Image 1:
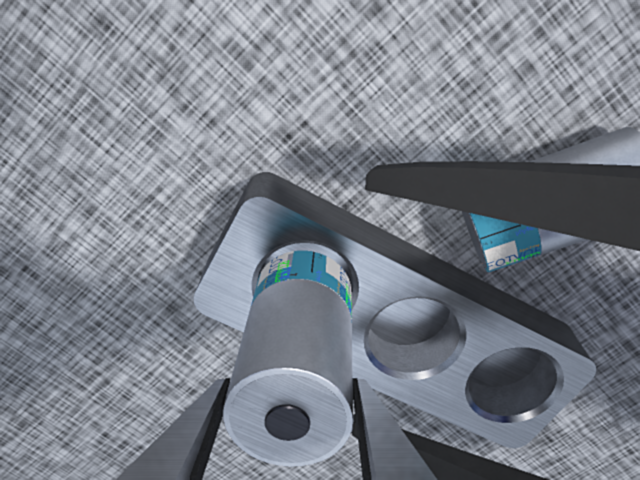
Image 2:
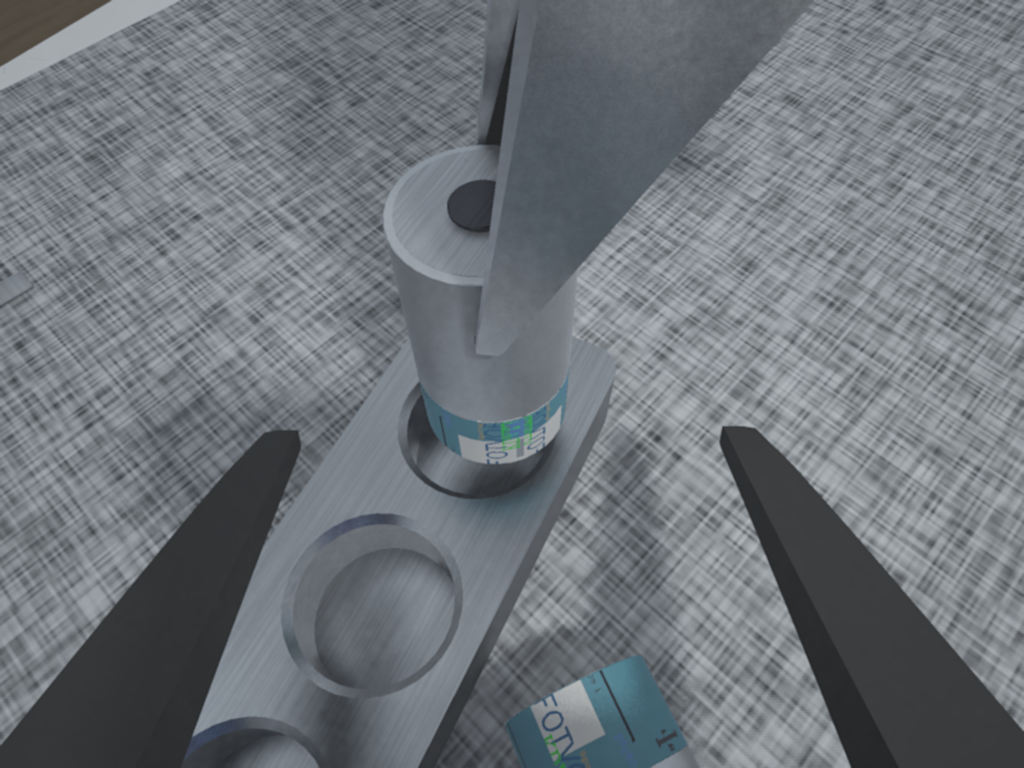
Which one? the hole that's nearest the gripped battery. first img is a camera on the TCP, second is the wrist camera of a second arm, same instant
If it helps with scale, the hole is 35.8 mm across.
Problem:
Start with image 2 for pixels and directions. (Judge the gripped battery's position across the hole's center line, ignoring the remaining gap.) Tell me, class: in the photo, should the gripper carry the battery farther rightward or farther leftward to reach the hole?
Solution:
It should carry it farther leftward.
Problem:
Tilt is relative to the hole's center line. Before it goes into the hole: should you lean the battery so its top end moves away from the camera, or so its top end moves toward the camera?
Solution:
toward
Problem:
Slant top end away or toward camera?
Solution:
toward
